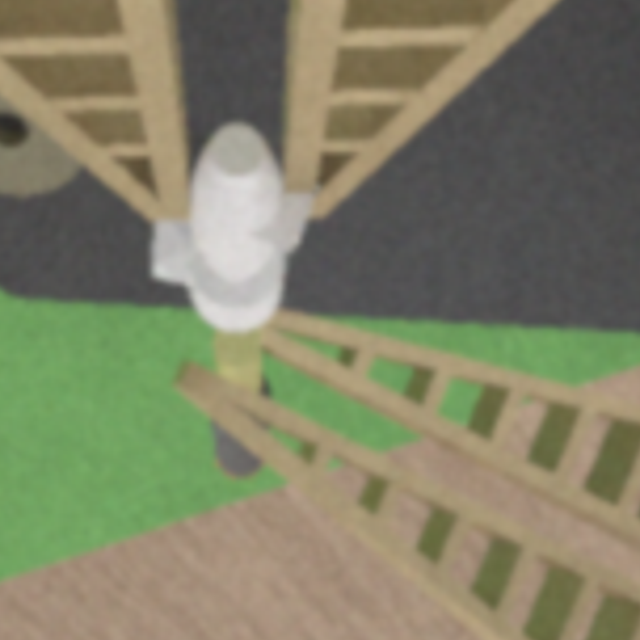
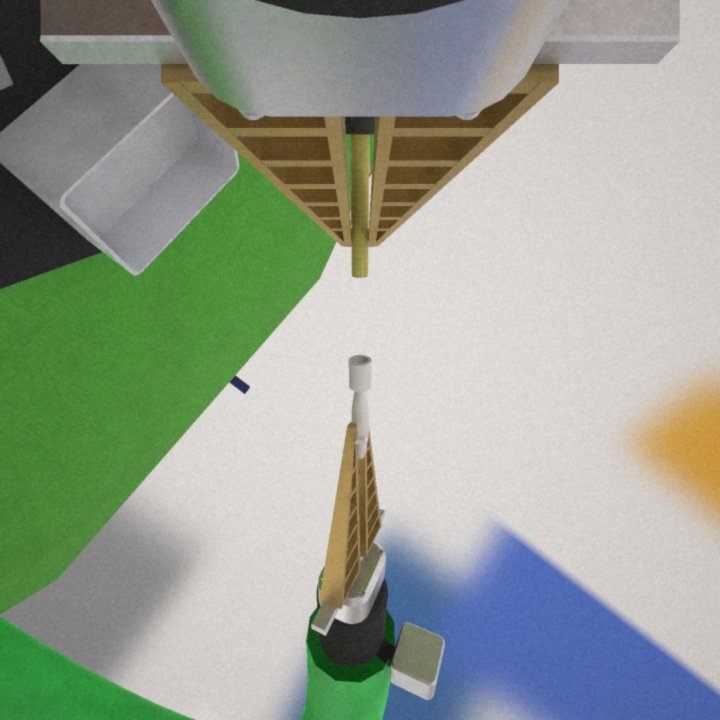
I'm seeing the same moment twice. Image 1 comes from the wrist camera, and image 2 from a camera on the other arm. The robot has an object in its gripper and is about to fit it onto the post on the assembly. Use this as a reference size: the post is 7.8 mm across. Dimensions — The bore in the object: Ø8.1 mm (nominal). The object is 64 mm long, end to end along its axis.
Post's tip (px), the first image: [237, 343]
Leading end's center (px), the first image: [236, 286]
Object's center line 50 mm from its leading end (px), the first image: [236, 189]
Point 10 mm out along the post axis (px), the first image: [237, 331]
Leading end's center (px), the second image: [360, 359]
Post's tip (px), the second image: [360, 275]
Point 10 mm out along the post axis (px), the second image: [360, 295]
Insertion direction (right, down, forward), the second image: [0.00, -0.88, -0.47]
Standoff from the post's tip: 44.7 mm
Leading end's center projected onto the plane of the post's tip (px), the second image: [360, 275]
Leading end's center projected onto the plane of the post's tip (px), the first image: [237, 344]

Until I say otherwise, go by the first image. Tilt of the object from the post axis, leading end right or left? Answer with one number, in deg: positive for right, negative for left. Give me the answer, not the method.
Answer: 0
